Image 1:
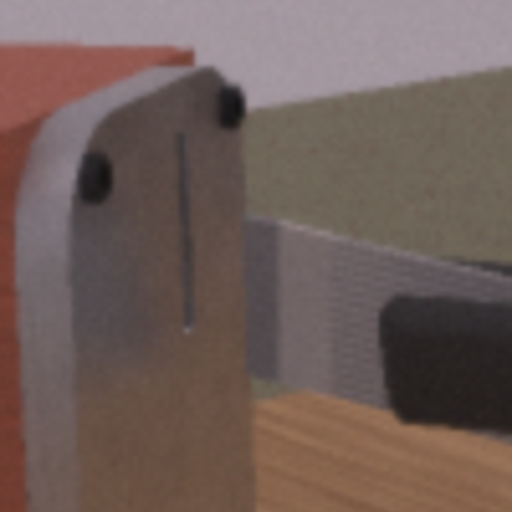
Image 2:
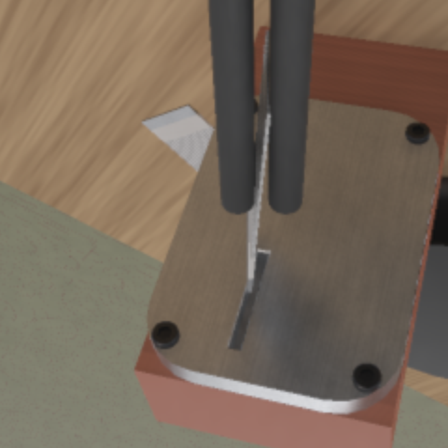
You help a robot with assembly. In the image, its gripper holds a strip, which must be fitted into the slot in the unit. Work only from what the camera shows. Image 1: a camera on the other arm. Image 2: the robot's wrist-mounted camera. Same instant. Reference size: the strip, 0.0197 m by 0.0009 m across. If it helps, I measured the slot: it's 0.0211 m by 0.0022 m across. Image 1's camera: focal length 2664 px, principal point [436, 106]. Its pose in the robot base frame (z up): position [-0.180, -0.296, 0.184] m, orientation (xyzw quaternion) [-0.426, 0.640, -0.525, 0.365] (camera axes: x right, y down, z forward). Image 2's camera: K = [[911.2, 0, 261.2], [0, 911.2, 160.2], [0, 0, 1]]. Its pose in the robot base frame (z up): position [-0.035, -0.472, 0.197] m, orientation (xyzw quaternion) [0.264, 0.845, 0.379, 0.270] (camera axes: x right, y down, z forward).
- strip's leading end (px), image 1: [246, 294]
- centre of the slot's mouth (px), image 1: [185, 232]
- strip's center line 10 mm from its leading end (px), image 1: [331, 316]
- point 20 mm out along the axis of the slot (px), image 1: [365, 240]
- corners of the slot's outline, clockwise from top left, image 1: [178, 136], [185, 132], [193, 325], [185, 330]
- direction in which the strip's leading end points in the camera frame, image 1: [-0.92, -0.20, 0.35]
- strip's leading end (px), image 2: [249, 249]
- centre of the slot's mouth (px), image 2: [249, 298]
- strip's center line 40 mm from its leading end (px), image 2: [265, 91]
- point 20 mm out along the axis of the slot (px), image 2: [239, 242]
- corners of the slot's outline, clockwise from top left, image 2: [258, 250], [268, 252], [240, 349], [228, 346]
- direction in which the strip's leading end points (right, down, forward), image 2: [-0.07, 0.69, 0.72]
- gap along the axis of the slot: 6.1 mm
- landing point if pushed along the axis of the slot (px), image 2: [252, 266]
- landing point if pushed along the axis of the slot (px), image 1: [192, 291]

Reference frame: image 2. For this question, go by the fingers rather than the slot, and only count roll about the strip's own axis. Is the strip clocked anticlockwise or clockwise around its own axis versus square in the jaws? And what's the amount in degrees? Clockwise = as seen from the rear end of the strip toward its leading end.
0 degrees

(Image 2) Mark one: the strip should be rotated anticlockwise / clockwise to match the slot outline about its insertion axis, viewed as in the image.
clockwise

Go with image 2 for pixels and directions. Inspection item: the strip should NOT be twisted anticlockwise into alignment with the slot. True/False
True

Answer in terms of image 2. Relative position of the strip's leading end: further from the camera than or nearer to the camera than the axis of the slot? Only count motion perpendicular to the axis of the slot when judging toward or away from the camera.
further

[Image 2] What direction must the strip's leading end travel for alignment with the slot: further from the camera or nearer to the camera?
nearer

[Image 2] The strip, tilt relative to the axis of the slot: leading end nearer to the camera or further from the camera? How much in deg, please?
nearer, 5 degrees

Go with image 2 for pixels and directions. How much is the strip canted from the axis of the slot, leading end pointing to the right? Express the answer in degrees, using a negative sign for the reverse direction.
-10

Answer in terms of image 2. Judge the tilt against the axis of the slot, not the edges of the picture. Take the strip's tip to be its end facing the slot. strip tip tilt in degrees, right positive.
-10

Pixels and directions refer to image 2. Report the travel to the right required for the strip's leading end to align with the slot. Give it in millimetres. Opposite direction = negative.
-1.6

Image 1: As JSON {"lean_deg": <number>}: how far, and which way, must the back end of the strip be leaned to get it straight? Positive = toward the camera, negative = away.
{"lean_deg": -4}

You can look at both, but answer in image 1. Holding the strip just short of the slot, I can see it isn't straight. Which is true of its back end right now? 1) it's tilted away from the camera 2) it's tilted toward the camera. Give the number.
2
